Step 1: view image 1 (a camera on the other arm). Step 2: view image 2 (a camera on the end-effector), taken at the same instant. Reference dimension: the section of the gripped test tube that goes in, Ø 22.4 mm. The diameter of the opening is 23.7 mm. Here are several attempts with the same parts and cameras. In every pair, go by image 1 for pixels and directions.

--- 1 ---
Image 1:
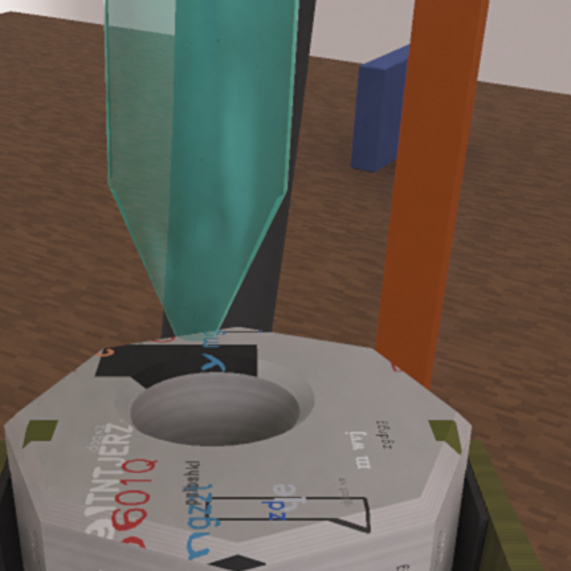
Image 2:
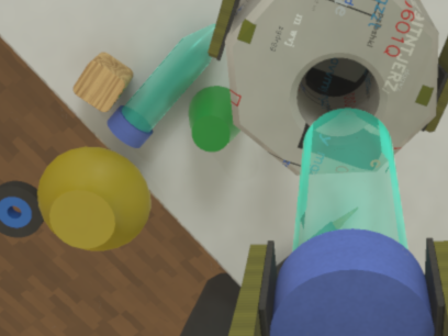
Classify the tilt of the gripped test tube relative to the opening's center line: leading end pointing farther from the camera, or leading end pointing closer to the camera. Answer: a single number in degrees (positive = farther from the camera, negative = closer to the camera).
-1
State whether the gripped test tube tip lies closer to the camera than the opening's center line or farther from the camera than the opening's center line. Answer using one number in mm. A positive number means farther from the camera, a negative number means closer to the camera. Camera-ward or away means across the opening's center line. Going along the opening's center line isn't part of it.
1.4
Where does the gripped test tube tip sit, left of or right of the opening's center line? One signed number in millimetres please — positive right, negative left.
-2.5
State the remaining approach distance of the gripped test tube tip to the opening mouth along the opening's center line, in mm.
8.9 mm

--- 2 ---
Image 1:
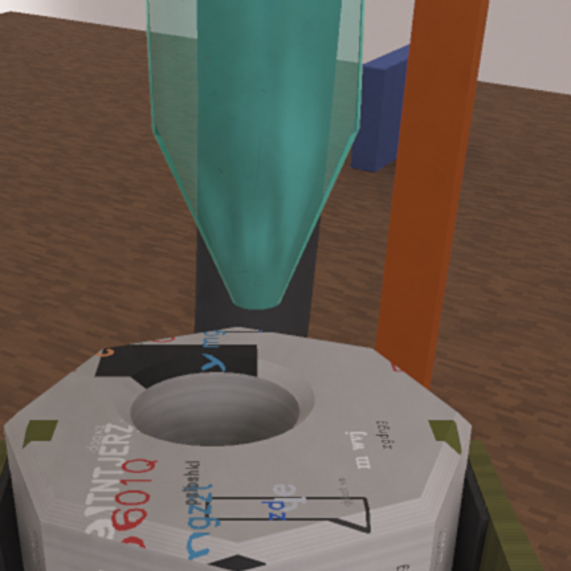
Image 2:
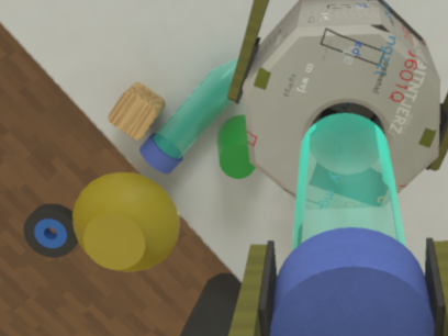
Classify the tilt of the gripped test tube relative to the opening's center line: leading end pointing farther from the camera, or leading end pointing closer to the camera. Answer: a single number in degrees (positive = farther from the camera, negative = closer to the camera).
0
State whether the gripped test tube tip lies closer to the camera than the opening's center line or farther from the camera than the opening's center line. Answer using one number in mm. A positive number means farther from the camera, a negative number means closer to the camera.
-11.0
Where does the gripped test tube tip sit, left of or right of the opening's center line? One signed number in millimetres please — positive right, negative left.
5.4
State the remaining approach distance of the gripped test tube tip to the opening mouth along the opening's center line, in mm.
18.3 mm

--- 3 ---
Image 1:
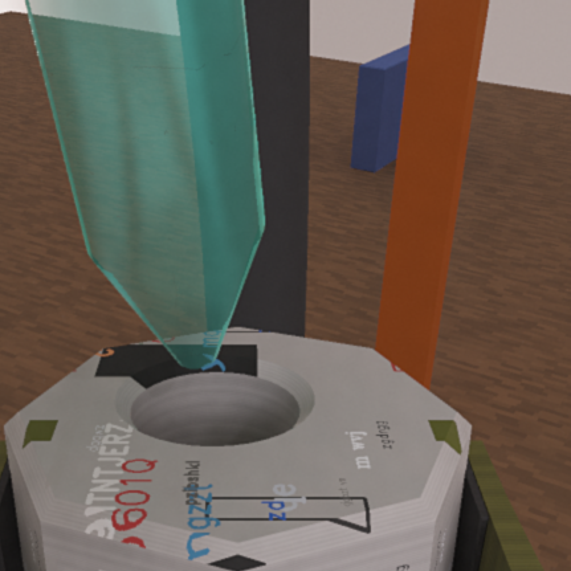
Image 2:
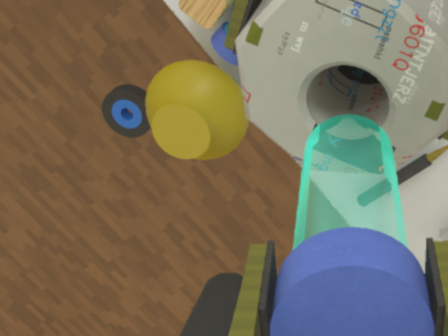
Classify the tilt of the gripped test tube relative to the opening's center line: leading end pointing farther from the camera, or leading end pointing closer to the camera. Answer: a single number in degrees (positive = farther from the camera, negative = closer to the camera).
14
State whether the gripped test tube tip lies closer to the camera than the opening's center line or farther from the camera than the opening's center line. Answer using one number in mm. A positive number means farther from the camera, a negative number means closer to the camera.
2.9
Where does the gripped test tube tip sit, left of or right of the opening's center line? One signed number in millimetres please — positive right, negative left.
-2.4
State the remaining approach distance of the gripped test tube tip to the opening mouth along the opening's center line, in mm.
4.8 mm

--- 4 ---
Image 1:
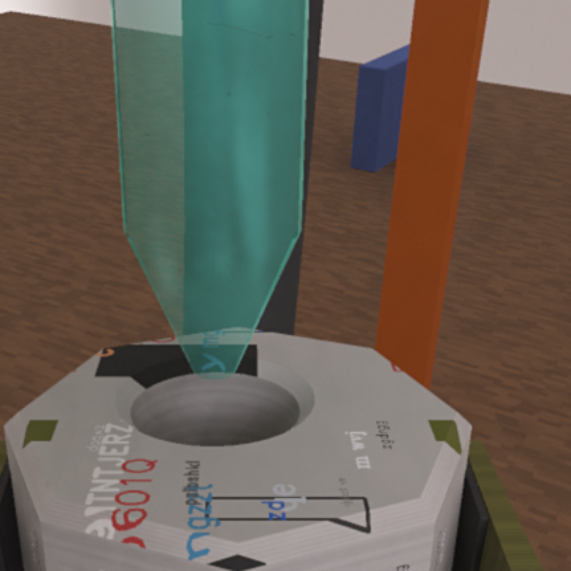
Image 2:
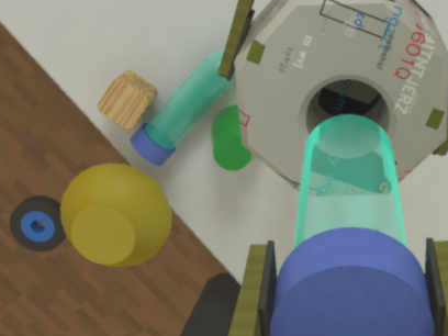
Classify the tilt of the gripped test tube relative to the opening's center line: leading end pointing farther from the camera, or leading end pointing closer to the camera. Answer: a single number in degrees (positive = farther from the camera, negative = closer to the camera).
0
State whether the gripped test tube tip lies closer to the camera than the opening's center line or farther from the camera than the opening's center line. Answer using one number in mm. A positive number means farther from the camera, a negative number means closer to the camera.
0.0
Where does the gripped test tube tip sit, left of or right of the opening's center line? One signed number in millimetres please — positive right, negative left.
0.0
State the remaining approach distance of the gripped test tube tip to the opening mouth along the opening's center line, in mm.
3.9 mm
